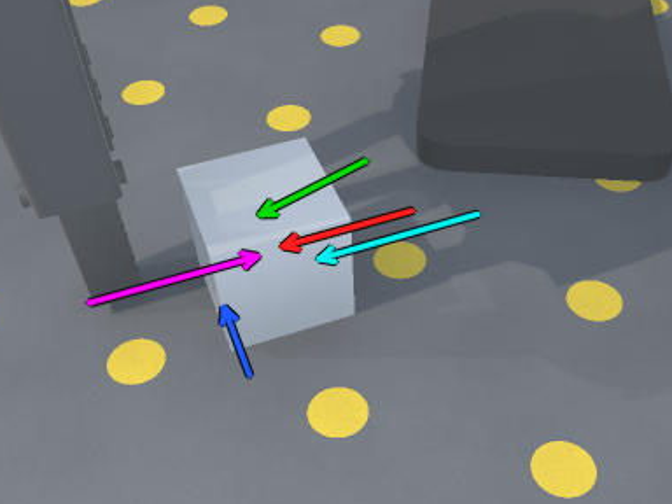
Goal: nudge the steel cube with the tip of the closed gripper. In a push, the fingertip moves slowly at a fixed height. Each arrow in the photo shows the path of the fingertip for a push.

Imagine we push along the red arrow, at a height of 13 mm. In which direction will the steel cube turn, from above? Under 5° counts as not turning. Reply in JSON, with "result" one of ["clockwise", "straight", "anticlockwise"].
{"result": "straight"}
